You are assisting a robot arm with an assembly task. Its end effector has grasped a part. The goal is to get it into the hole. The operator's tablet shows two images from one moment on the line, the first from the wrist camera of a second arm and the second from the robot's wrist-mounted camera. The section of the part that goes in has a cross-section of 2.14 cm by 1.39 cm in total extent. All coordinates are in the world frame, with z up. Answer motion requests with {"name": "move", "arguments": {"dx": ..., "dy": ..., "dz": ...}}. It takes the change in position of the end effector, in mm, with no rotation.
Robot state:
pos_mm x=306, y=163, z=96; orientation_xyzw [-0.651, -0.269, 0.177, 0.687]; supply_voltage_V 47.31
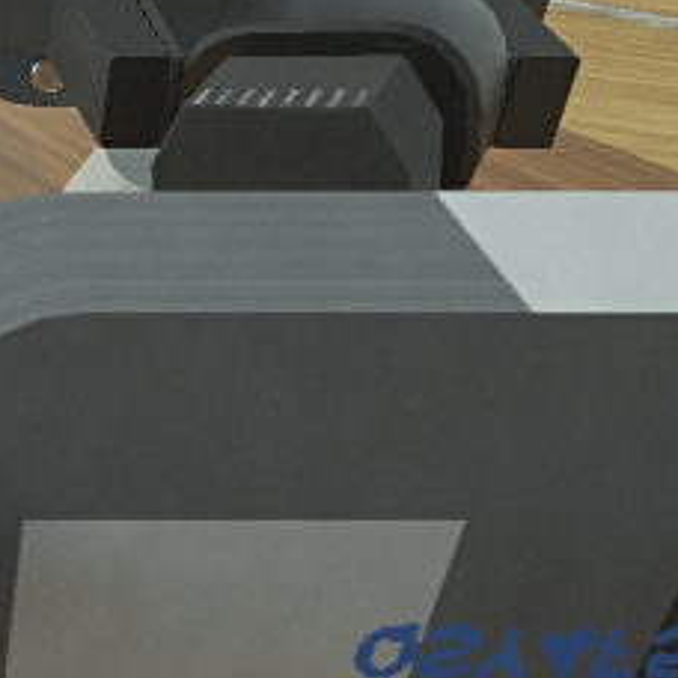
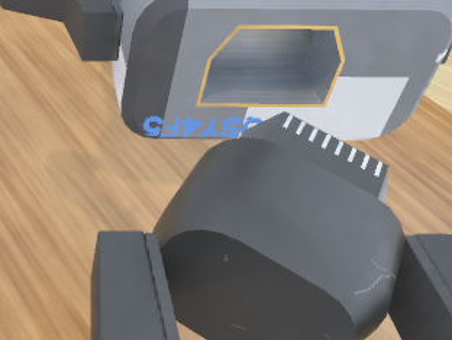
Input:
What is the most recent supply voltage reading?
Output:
47.31 V
